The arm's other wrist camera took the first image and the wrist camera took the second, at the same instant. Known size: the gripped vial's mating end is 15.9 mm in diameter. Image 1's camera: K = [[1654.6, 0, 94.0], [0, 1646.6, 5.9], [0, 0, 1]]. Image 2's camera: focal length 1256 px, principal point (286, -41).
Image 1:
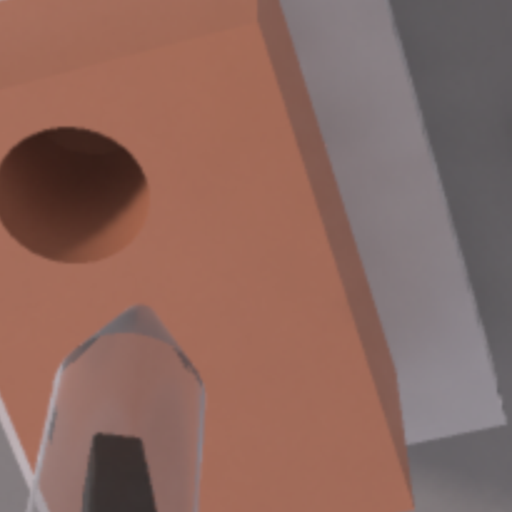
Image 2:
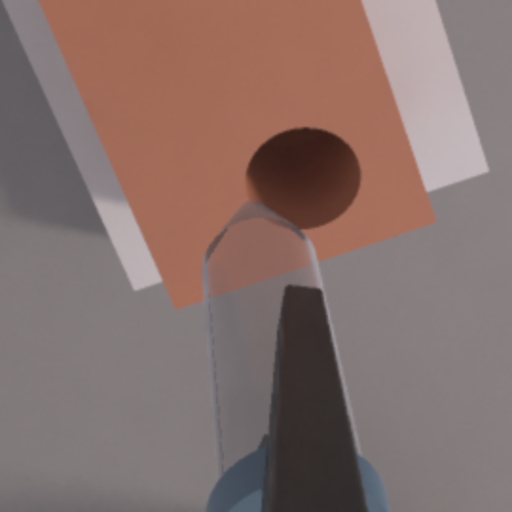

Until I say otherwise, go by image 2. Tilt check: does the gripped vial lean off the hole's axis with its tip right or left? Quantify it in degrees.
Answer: Left, 1°

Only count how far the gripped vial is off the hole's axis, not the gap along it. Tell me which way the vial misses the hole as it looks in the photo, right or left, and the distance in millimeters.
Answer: Left, 8.7 millimeters

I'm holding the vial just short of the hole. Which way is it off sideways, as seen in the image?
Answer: Left.

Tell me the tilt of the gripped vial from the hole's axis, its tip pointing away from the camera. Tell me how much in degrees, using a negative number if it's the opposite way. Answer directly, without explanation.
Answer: 0

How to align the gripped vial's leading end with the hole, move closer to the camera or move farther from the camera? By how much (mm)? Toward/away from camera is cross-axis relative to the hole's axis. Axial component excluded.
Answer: Farther, 6.4 mm

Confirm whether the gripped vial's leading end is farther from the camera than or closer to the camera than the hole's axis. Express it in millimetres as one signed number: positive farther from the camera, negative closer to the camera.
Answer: -6.4
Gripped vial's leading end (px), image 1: (140, 319)
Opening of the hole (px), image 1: (71, 196)
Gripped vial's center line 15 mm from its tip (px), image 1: (128, 401)
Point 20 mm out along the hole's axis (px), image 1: (52, 287)
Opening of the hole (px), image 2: (303, 179)
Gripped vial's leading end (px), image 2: (251, 212)
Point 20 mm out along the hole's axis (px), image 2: (316, 248)
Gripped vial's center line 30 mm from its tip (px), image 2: (270, 339)
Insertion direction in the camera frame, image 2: [-0.09, -0.35, 0.93]
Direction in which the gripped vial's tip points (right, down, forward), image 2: [-0.11, -0.35, 0.93]
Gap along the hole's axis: 17.6 mm
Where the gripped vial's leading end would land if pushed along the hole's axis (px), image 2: (244, 153)
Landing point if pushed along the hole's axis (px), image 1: (149, 237)

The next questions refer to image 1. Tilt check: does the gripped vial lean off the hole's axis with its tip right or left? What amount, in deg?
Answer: Right, 1°

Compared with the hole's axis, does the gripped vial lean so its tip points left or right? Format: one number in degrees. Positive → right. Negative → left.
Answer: +1
